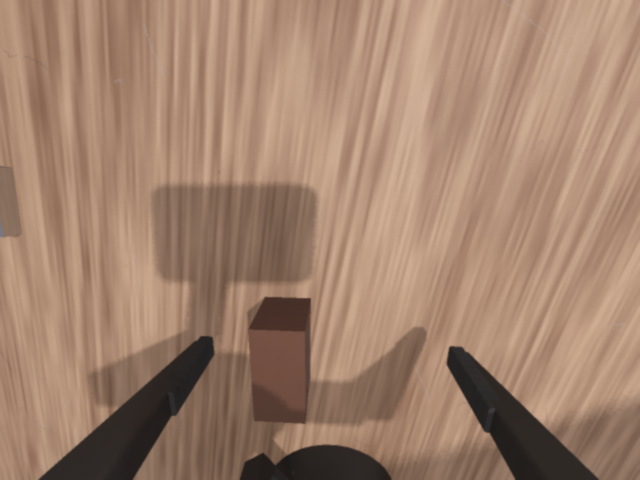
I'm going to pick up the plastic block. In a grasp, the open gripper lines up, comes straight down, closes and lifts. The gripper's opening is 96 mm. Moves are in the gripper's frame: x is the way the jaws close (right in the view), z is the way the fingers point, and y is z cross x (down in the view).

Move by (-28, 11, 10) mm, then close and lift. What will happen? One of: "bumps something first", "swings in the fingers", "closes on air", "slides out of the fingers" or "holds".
holds

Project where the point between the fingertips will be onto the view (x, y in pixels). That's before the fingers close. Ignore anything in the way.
(267, 353)

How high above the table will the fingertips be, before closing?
15 mm
